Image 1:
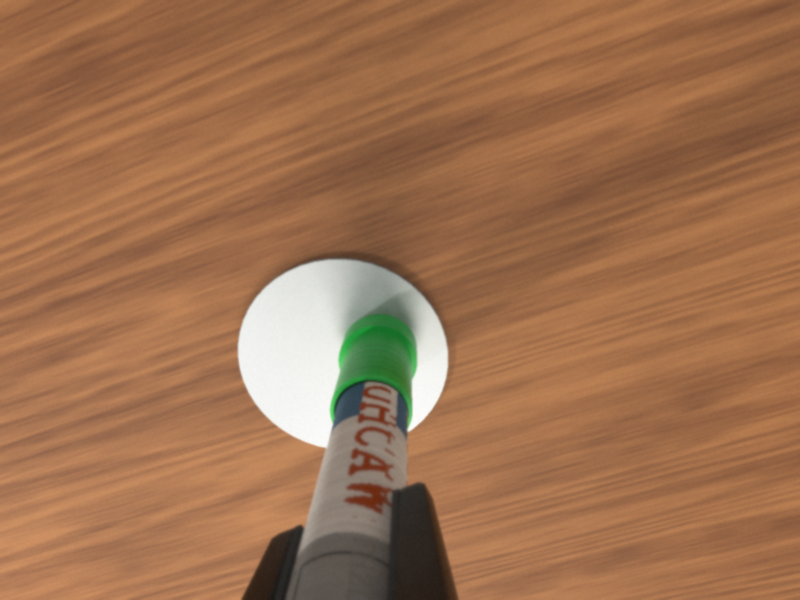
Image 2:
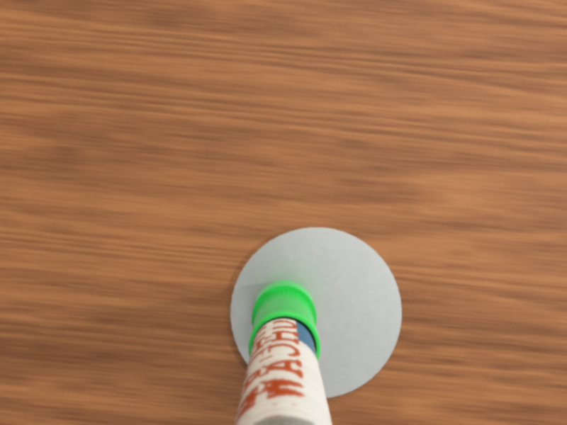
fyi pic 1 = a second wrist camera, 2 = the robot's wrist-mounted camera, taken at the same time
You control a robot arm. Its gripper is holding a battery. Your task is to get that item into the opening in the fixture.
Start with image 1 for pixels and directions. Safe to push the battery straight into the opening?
Yes. It's lined up and straight, so slide it straight in.
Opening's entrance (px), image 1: (371, 413)
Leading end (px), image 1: (372, 413)
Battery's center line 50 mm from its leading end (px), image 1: (353, 554)
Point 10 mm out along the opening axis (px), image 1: (368, 433)
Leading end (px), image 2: (283, 349)
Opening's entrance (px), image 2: (284, 348)
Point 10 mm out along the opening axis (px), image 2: (284, 361)
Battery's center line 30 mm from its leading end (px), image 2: (283, 397)
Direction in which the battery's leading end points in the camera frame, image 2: [0.00, 0.00, 1.00]
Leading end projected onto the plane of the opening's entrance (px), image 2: (283, 348)
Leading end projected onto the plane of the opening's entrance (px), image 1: (372, 412)
